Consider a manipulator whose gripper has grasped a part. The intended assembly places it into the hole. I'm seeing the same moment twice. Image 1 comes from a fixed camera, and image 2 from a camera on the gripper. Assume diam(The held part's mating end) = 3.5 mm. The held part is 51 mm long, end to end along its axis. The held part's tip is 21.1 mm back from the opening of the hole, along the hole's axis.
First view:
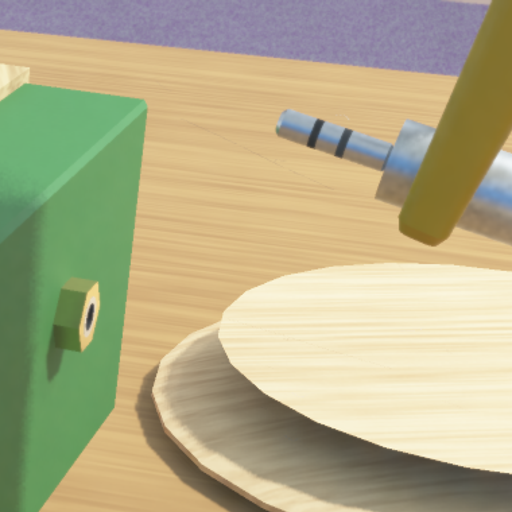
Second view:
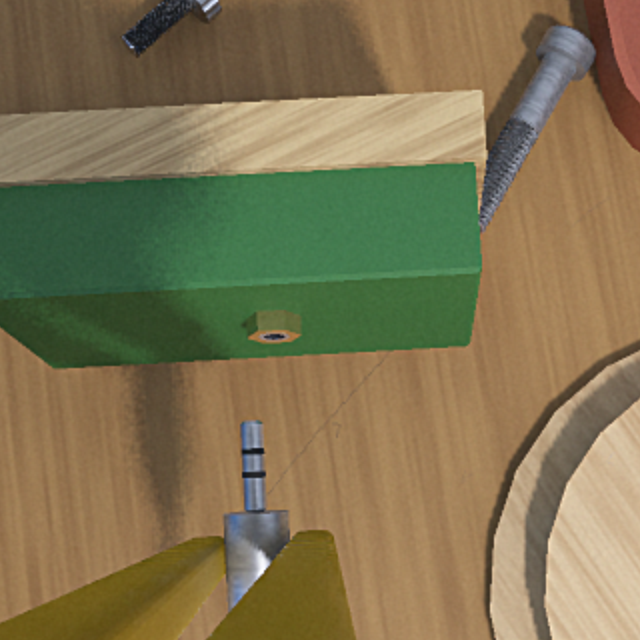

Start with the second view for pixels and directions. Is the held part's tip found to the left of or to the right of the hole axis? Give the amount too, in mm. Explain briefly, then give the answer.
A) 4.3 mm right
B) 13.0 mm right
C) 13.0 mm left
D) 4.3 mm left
Leading end at (251, 420), hole at (274, 336)
Gap along the axis ≈ 21.1 mm
Pushed straight in, it lands at (246, 287)
Its miss has a component of 25.8 px left
Scale that way ≈ 6.02 px/mm
Offset = 25.8 / 6.02 = 4.3 mm
=> D

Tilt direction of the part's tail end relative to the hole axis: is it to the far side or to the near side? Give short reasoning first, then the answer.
If it were straight, the part would be seen about 79° from end-on
It's seen about 89° from end-on
Its tail end leans 89 - 79 = 10° to the far side, so its leading end points to the near side
=> Far side

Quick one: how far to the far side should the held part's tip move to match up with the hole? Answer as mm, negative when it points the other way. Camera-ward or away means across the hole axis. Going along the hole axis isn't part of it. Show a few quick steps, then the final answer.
The second view: leading end at (251, 420), hole at (274, 336)
The first view: leading end at (279, 121), hole at (89, 316)
Let g be the gap along the axis, d the offset away from the second view's camera, and s the offset to the right in the second view
s ≈ -4.3 mm
In the second view it looks 12.7 mm out along the axis: 0.96 g + 0.26 d = 12.7
In the first view it looks -27.1 mm across the axis (down is positive): 0.97 d - 0.26 s = -27.1
Solving: g = 21.1 mm, d = -29.1 mm
=> 29.1
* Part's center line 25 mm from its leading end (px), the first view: (480, 189)
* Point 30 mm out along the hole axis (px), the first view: (316, 357)
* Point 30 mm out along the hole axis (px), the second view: (280, 502)
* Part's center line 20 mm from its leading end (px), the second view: (257, 551)
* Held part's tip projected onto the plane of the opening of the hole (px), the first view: (110, 98)
